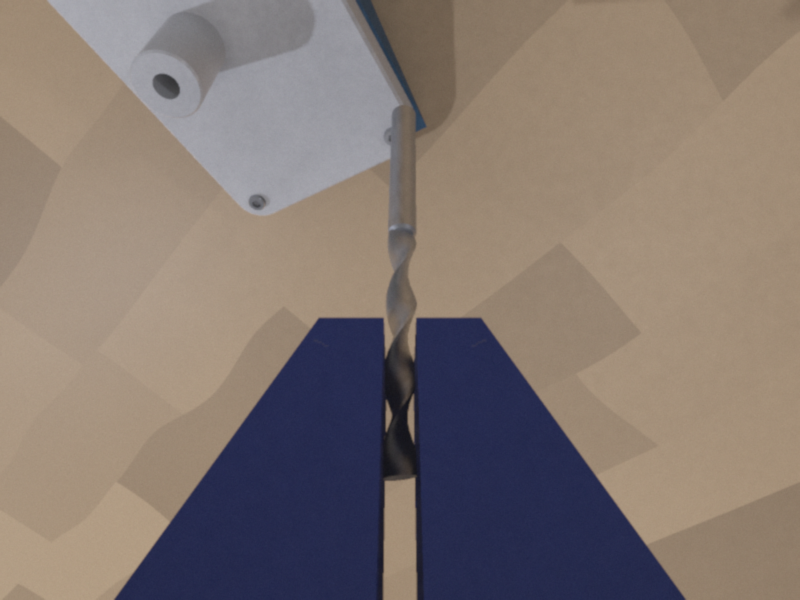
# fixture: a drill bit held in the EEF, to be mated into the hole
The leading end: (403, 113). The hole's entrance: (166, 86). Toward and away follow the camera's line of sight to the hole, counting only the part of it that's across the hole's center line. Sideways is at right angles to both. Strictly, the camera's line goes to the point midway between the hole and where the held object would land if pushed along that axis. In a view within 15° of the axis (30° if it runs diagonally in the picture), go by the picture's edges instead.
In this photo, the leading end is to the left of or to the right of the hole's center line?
right

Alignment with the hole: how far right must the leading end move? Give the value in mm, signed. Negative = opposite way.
-40

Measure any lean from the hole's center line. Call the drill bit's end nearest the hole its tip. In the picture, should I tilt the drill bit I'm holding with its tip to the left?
No

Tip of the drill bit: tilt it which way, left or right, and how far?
3° to the right

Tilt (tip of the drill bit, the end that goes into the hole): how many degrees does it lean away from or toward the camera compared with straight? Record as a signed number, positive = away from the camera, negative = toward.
-8°

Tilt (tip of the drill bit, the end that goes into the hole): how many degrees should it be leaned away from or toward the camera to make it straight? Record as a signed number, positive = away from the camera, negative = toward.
8°

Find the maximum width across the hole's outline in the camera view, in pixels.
31 px

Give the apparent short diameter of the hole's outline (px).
22 px

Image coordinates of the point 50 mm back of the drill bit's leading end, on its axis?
(400, 360)

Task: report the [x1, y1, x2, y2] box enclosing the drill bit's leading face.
[394, 105, 413, 121]

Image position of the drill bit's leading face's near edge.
(407, 106)

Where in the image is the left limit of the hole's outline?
(152, 81)

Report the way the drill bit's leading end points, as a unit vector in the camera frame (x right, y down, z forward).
[0.01, -0.83, 0.56]

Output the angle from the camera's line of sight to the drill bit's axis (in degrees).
36°

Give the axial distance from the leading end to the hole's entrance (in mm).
3 mm

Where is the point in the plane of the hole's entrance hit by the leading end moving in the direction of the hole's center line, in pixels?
(403, 106)

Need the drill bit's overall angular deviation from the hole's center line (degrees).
8°

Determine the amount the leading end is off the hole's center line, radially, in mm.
43 mm
